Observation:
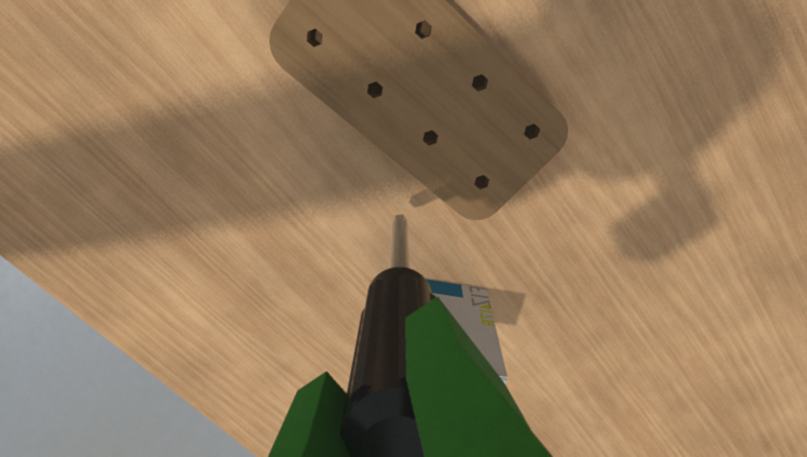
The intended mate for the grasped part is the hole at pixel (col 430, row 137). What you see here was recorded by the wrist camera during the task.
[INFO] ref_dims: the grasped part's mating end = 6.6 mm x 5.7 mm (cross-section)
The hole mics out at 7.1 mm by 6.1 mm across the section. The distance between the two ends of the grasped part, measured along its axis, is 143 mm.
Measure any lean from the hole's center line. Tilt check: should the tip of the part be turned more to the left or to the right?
right
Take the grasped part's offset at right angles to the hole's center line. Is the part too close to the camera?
No.
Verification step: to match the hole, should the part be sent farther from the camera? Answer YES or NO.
NO
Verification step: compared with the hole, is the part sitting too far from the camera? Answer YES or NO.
YES
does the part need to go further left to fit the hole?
no
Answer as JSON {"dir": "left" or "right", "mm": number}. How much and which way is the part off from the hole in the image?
{"dir": "left", "mm": 13}
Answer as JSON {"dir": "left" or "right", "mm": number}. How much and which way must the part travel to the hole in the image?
{"dir": "right", "mm": 13}
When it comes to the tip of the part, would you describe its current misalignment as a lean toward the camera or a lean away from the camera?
Away
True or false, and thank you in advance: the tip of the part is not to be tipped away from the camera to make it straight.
True
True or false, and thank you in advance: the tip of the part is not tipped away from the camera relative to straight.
False
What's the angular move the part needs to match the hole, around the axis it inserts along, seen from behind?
13.2 degrees counterclockwise
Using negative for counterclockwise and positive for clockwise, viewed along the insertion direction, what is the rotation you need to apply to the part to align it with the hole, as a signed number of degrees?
-13.2°
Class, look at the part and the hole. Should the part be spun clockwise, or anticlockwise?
anticlockwise
